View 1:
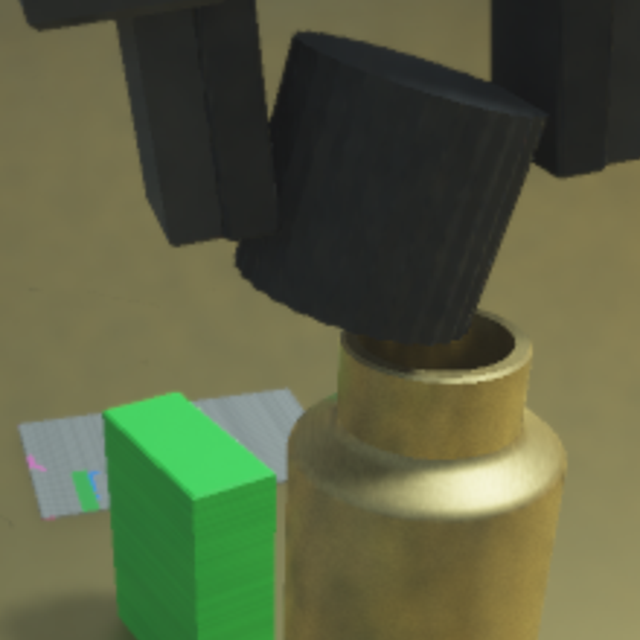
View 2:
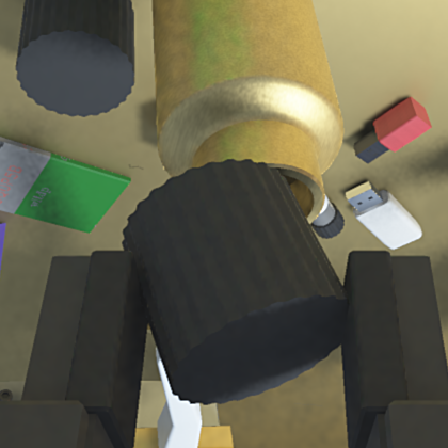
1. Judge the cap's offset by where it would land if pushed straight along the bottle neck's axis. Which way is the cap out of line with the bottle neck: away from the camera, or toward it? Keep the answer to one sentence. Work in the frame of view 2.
It is out of line toward the camera.

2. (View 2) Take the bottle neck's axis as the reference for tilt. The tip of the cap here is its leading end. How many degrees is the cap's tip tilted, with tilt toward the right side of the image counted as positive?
-15°

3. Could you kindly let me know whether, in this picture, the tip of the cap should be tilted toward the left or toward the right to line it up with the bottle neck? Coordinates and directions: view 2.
The tip should be tilted toward the right.

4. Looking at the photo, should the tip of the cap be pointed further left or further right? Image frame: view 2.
It should be pointed further right.

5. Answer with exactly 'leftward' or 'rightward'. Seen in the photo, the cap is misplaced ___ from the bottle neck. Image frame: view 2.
leftward

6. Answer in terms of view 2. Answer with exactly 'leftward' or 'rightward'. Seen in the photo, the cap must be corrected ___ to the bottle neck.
rightward

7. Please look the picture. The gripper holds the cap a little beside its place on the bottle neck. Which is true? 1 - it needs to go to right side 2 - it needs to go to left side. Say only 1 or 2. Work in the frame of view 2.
1
